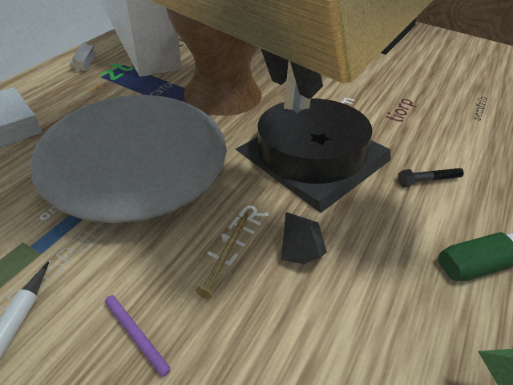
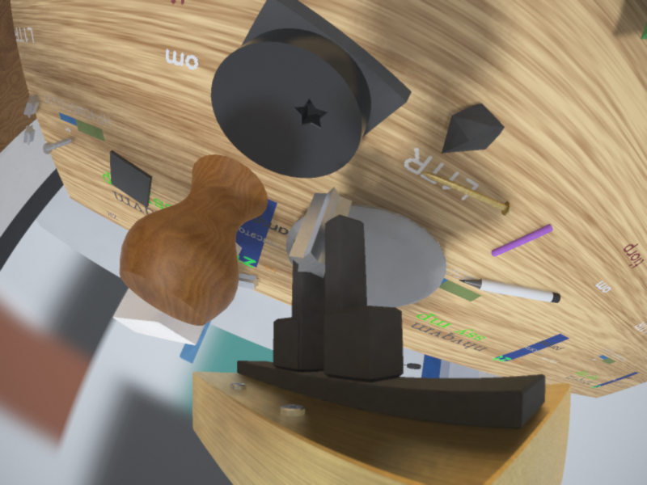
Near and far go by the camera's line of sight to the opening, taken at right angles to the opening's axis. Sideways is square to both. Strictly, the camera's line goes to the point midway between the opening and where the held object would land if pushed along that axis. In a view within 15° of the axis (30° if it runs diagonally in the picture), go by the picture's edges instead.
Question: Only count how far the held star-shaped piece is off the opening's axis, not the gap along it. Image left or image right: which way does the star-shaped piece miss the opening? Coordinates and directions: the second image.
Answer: Image right
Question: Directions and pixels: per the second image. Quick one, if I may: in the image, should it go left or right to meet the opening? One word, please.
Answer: left
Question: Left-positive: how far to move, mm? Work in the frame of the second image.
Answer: 22.2 mm
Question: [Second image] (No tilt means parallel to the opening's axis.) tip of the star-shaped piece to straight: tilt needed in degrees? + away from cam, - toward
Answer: -5°
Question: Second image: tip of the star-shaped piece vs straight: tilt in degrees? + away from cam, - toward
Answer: +5°
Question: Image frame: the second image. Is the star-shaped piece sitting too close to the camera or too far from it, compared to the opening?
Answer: Too far
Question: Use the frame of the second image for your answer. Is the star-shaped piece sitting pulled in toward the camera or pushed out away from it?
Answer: Pushed out away from the camera, 5.2 mm.
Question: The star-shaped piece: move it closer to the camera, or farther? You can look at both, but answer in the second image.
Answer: Closer
